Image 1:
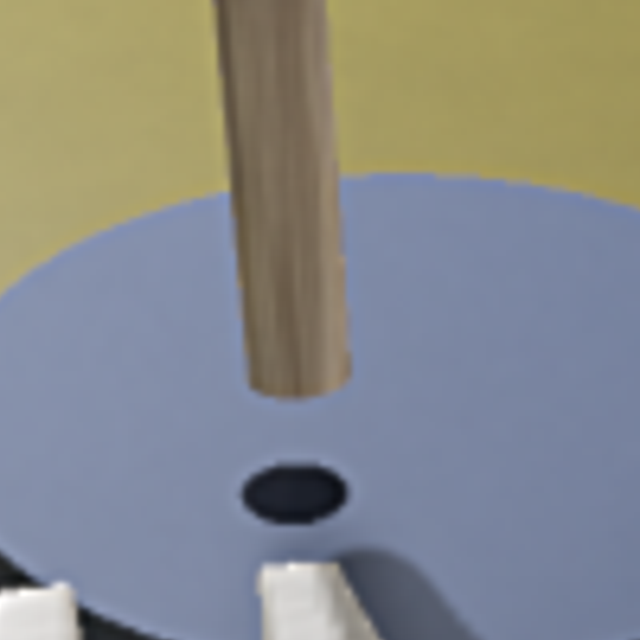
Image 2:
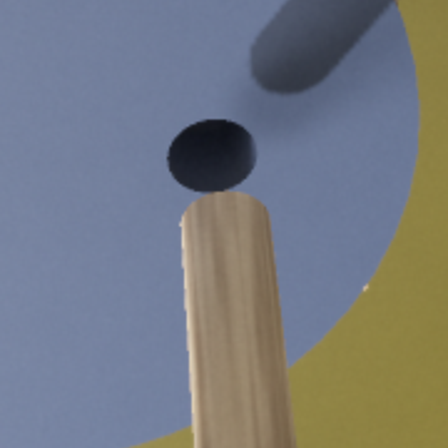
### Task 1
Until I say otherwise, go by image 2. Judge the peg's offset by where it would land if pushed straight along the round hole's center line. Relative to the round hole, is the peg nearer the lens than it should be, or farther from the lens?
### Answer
Nearer
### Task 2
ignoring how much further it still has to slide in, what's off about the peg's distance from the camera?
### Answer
it's too close
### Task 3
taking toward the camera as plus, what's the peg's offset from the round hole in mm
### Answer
+0.6 mm
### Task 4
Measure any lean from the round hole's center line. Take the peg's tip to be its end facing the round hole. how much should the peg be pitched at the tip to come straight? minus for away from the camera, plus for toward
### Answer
-4.8°
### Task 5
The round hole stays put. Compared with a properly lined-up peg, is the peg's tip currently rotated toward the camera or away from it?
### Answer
The tip is rotated 4.8° toward the camera.
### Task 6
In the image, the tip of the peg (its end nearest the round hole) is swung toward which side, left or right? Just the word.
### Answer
right
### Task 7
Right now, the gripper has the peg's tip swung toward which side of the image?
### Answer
Right
